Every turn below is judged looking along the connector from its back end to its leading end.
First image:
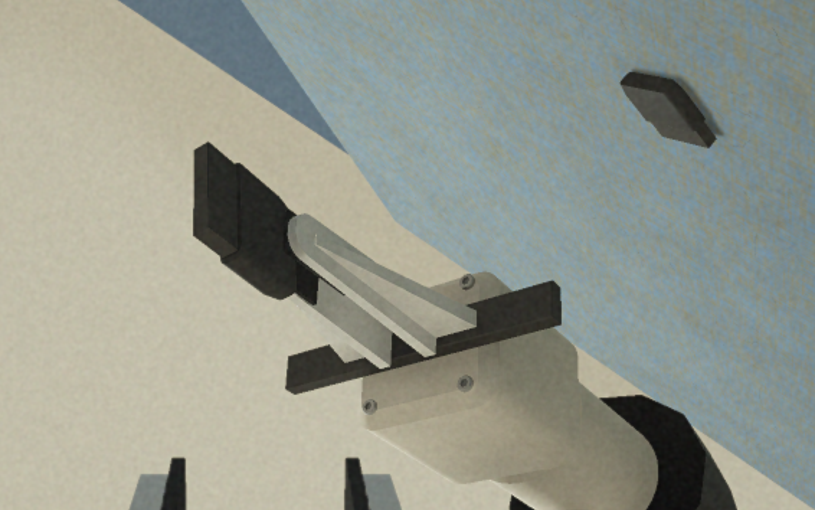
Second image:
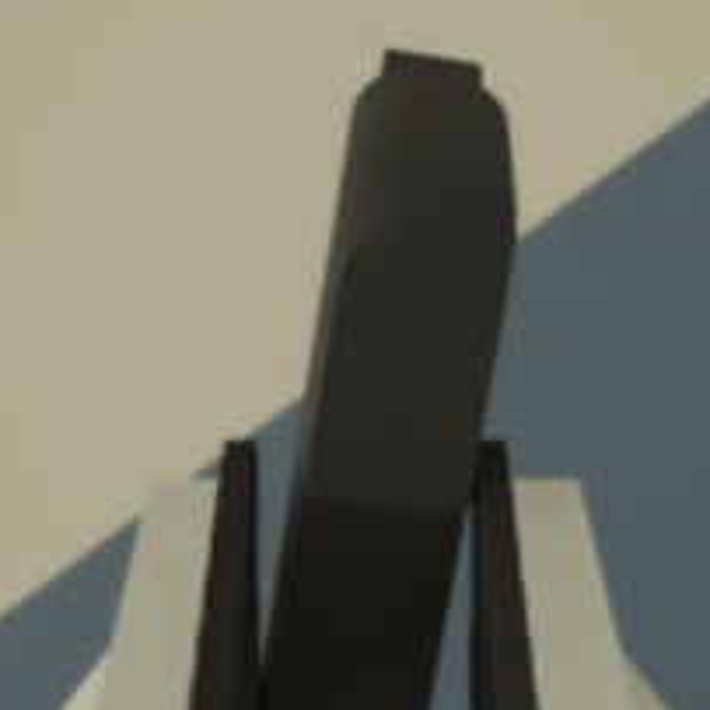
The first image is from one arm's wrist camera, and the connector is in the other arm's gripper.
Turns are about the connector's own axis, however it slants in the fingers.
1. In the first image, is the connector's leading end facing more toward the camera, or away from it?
Toward
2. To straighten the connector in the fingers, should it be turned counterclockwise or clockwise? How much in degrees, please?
Counterclockwise, 9°
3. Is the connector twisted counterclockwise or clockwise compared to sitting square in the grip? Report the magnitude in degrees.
Clockwise, 9°
